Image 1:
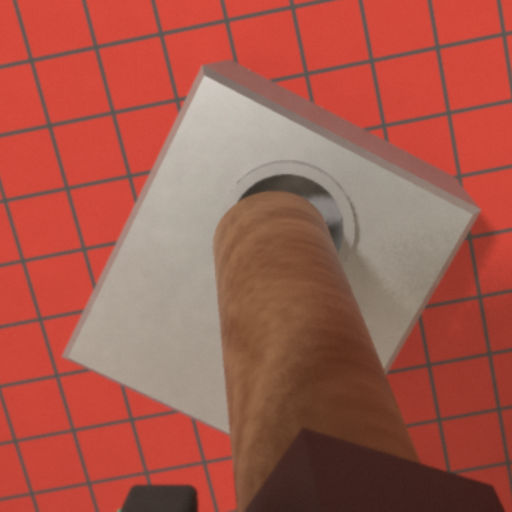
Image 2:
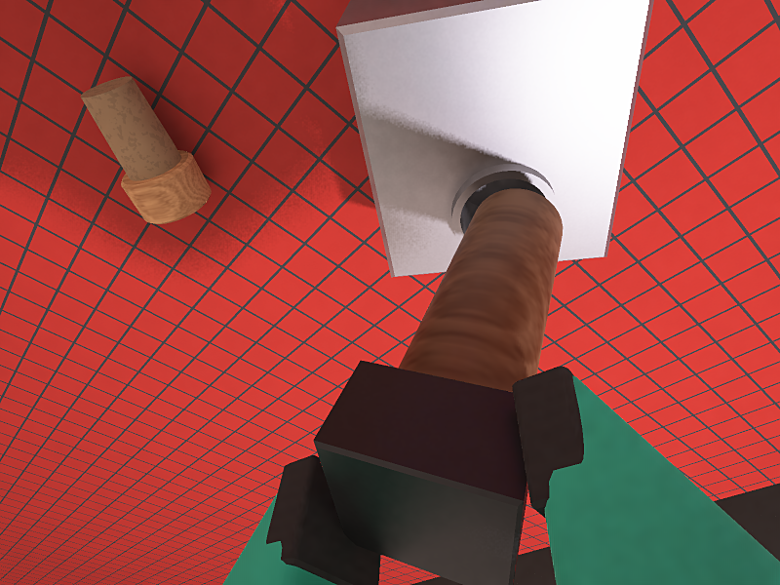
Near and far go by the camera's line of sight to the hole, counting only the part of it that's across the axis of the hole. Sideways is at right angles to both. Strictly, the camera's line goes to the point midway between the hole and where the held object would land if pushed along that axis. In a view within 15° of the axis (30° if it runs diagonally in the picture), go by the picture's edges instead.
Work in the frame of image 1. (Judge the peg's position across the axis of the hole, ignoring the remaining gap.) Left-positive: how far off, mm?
2.2 mm
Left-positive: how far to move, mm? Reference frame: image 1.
-2.2 mm
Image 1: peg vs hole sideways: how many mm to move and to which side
2.2 mm, right
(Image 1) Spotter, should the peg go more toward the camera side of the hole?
Yes
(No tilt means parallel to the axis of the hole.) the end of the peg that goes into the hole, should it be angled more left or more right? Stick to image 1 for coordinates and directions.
right
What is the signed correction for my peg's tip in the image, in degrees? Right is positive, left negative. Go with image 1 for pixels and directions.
16°
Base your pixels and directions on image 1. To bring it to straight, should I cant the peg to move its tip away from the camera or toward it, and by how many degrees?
Tip away from the camera, 10°
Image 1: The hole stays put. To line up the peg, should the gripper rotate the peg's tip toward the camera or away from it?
Rotate the tip 10° away from the camera.
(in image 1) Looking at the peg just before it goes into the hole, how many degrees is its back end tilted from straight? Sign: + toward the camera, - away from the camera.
-10°
